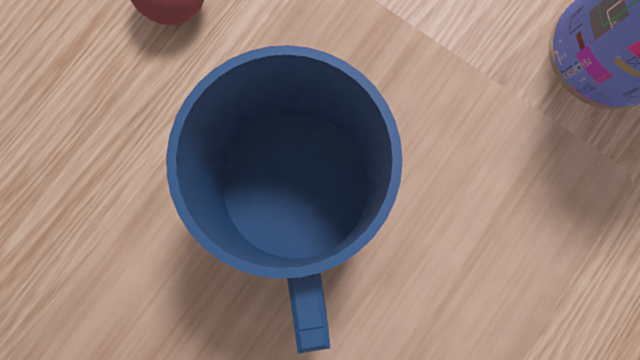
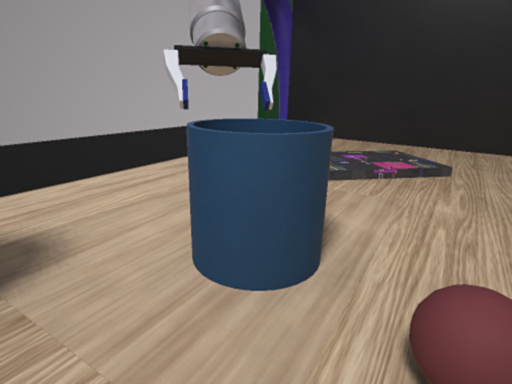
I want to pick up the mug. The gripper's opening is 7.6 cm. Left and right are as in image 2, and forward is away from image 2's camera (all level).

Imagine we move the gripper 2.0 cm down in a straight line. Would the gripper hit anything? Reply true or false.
false
